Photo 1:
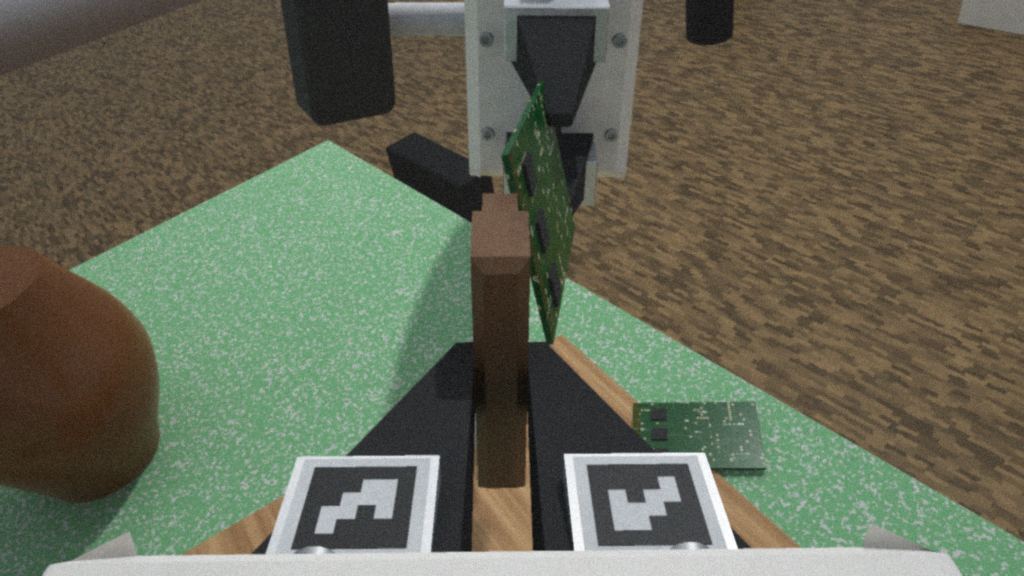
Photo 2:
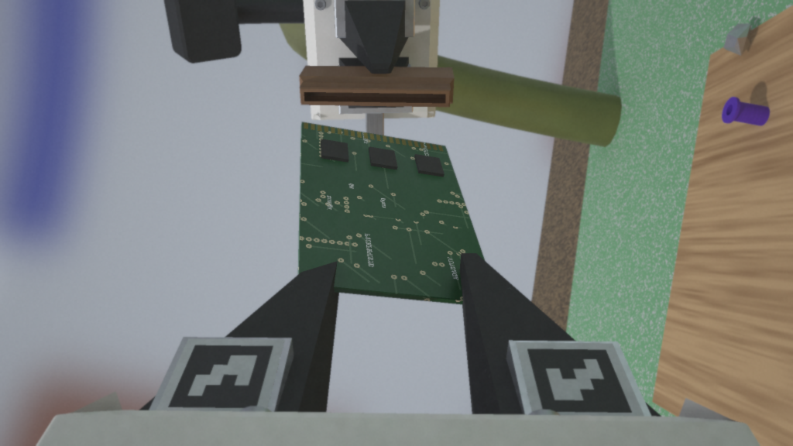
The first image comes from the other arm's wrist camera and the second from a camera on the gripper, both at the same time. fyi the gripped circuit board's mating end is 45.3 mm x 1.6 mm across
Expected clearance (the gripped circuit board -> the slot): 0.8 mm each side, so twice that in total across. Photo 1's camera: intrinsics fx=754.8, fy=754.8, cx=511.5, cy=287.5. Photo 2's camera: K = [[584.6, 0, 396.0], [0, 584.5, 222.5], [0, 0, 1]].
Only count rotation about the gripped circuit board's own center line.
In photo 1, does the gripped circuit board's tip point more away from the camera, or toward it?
Toward

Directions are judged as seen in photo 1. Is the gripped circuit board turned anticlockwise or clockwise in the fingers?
Anticlockwise

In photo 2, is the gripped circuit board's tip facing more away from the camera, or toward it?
Away

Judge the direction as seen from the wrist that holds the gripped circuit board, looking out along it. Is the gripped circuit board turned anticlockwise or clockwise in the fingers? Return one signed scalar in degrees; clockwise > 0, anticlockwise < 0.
14
